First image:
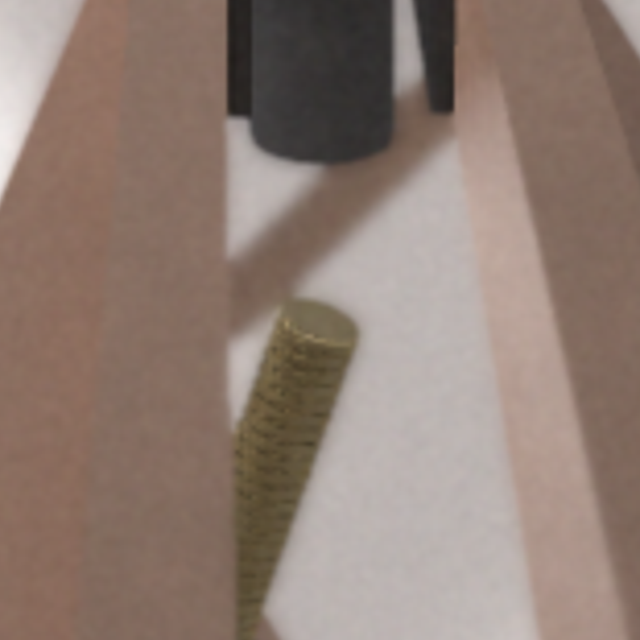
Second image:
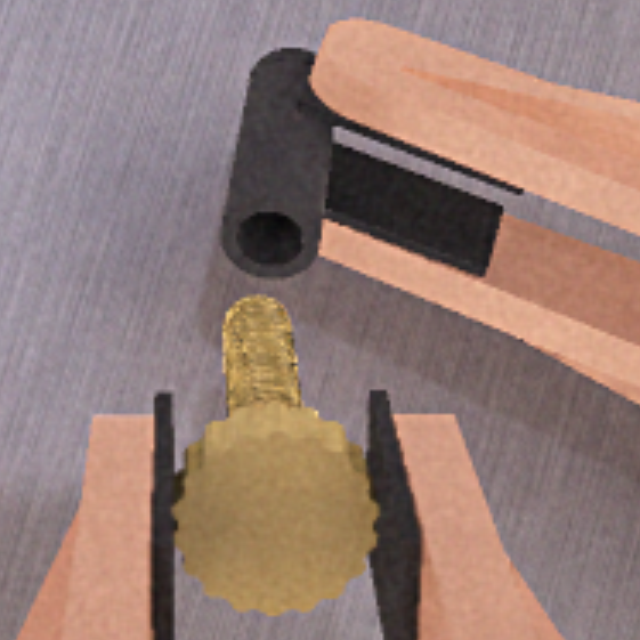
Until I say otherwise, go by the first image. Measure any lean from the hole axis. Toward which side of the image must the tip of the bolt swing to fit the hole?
Left
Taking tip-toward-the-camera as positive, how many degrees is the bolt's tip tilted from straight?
-3.5 degrees
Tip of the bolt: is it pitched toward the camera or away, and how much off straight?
Away, 3.5°
